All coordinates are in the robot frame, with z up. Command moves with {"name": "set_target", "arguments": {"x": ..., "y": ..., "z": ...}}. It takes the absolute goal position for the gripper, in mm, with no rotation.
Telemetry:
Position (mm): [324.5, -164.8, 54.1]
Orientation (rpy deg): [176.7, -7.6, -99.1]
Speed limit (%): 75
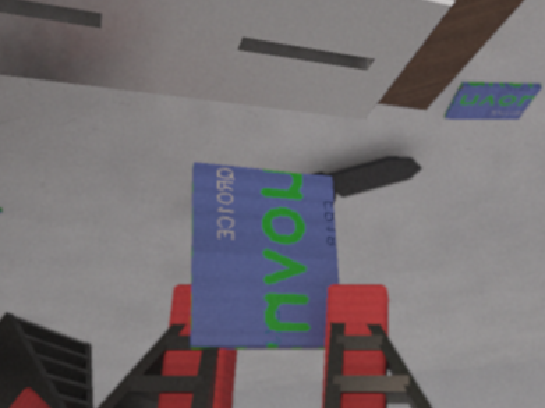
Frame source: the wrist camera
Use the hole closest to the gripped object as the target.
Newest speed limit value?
75%

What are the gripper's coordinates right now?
[324.5, -164.8, 54.1]

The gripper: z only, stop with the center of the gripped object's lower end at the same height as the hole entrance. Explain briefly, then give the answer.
Now at [324.5, -164.8, 54.1]
Move by [0.0, 0.0, -25.1]
x: 324.5 + 0.0 = 324.5
y: -164.8 + 0.0 = -164.8
z: 54.1 - 25.1 = 29.0
Answer: {"name": "set_target", "arguments": {"x": 324.5, "y": -164.8, "z": 29.0}}
